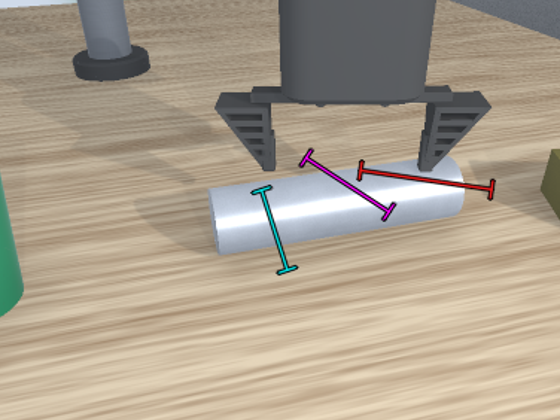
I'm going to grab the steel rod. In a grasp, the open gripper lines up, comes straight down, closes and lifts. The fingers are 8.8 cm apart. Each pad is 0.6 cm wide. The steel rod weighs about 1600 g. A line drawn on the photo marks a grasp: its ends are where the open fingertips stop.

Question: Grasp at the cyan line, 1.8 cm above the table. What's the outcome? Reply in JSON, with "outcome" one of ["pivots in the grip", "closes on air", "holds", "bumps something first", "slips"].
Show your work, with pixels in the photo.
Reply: Open fingertips: (261, 190) and (287, 270)
Way in: clear.
The fingers overlap it by 2.2 cm from their tips.
Width at the pads: 4.1 cm
Once gripped, the pads press on it about 5° from head-on.
Weight: about 1600 g
Center of mass: (335, 203), 4.3 cm horizontally from the middle of where it's gripped
That's more twist than the pads can resist.
Answer: {"outcome": "pivots in the grip"}
